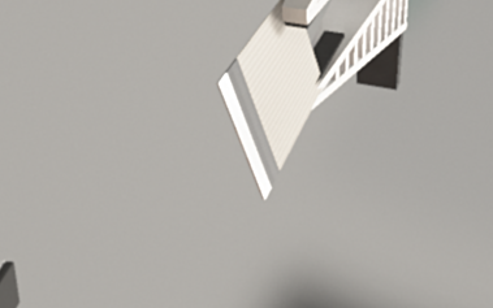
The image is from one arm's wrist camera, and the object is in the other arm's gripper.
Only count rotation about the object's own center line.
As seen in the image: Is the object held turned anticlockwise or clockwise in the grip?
anticlockwise

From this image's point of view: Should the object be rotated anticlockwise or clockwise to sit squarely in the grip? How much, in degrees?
clockwise, 17°

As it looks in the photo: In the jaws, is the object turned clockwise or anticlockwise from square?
anticlockwise

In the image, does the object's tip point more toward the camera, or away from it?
toward

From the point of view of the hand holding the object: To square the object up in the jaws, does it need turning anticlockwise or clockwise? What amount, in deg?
anticlockwise, 17°
